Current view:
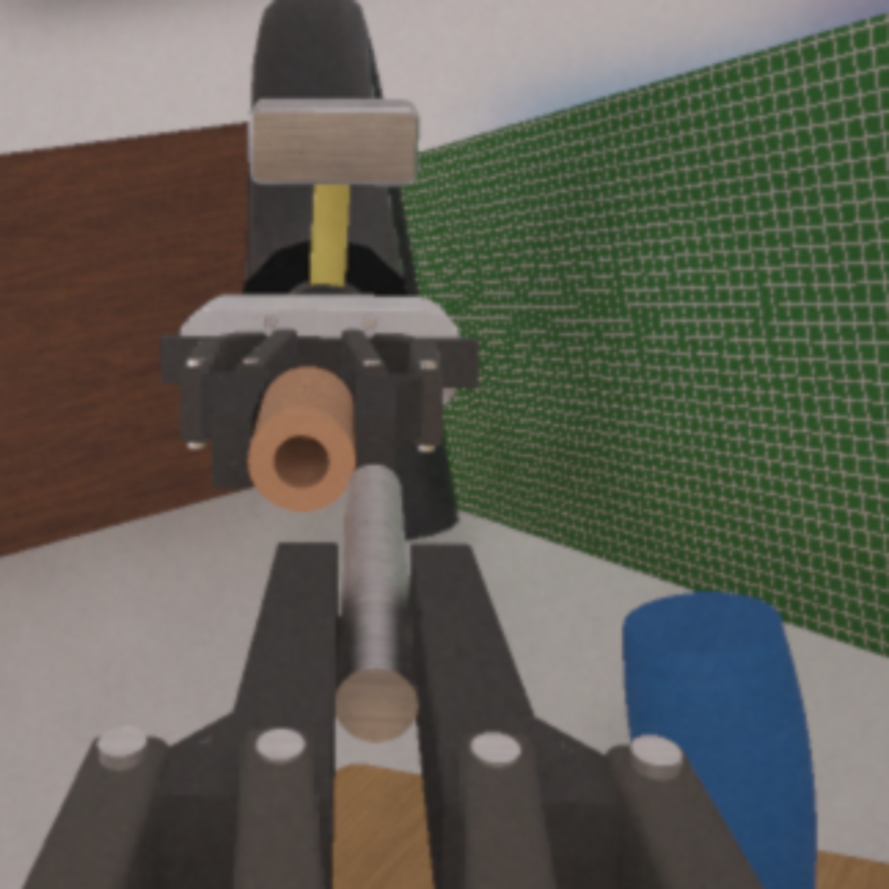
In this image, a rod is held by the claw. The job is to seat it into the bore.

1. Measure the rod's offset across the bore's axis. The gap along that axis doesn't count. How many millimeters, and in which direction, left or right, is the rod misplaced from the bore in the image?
15 mm, right

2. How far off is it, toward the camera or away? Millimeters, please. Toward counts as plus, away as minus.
+4 mm

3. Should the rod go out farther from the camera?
Yes

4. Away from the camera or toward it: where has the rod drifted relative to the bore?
Toward it
